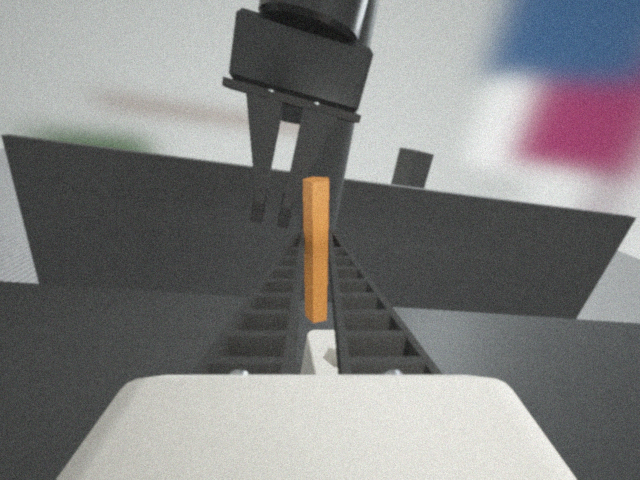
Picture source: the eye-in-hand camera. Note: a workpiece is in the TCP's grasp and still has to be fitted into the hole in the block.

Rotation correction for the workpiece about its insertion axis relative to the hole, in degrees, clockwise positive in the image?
-10.3
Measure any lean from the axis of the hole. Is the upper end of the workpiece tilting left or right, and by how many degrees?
Left, 8.1 degrees
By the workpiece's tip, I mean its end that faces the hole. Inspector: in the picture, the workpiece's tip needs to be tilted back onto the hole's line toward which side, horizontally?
Left
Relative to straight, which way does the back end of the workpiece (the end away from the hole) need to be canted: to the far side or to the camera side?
Far side
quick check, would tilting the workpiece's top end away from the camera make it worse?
no
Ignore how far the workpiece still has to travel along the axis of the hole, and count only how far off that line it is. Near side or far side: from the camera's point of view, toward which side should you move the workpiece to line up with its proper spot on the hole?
Near side
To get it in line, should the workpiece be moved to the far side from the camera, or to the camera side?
To the camera side, 7.6 mm.
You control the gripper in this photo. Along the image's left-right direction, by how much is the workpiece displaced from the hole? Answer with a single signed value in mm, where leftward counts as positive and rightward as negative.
+18.7 mm
